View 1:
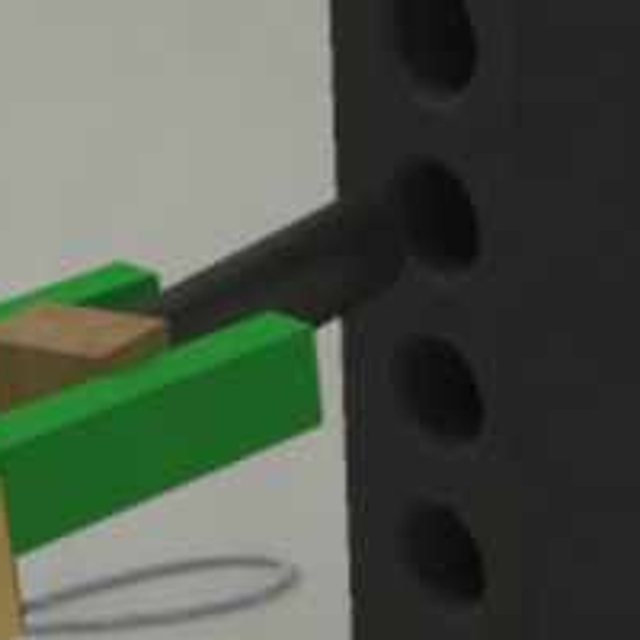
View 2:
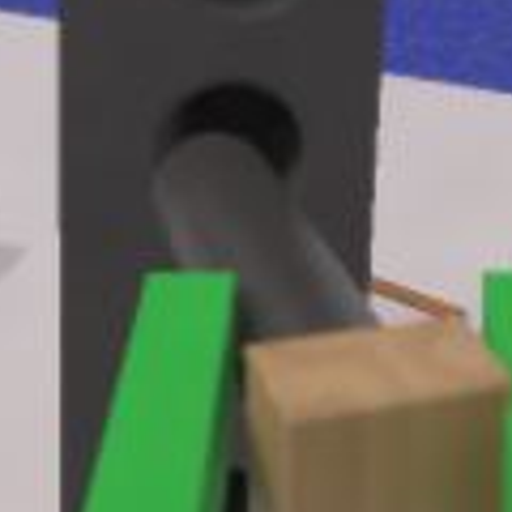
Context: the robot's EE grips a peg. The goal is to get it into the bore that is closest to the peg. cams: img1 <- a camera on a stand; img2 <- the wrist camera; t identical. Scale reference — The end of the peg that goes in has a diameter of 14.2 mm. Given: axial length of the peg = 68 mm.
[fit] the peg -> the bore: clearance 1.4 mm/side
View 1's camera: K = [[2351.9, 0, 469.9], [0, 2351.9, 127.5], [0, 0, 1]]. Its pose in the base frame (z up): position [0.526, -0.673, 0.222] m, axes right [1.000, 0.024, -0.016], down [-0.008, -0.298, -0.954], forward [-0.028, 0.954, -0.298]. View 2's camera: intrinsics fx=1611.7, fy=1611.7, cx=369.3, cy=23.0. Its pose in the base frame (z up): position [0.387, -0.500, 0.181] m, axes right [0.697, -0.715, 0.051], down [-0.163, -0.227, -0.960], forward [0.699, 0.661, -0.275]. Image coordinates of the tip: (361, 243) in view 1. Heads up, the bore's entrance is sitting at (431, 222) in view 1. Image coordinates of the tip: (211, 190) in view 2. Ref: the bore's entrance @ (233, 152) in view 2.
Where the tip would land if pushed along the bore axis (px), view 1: (423, 223)
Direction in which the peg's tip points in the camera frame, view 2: [-0.31, -0.26, 0.91]
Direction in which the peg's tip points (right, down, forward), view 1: [0.49, -0.26, 0.83]
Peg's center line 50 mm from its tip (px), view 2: (334, 395)
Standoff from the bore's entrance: 11.6 mm
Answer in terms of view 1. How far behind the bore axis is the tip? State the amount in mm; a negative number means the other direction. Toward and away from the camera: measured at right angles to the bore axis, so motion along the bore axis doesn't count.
1.8
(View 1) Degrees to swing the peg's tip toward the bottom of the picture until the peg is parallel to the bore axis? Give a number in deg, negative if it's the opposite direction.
7
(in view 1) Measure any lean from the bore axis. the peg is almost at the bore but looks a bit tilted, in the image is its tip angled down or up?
its tip is angled up.
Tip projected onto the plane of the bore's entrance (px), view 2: (219, 155)
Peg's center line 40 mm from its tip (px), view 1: (191, 339)
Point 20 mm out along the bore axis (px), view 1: (323, 258)
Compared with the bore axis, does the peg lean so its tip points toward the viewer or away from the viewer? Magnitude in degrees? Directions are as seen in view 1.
Away, 16 degrees
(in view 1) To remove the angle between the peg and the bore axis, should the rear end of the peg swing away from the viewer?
Yes
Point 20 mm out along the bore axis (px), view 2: (220, 215)
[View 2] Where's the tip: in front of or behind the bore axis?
Behind
